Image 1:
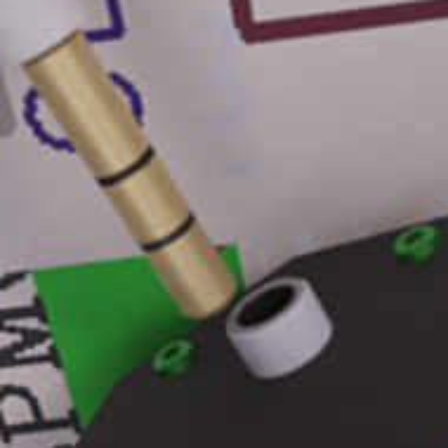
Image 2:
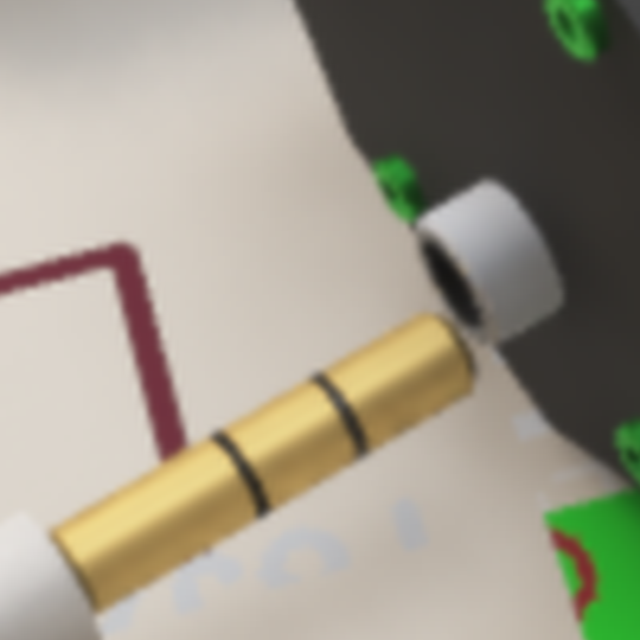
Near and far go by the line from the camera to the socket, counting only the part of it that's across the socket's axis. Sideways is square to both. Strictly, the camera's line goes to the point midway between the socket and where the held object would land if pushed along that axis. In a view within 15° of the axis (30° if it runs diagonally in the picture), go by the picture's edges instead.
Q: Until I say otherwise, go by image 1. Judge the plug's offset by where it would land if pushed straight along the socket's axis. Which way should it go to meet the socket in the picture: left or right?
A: Right

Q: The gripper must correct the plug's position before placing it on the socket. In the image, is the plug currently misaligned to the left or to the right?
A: To the left

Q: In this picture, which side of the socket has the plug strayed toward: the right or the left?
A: It has strayed toward the left.
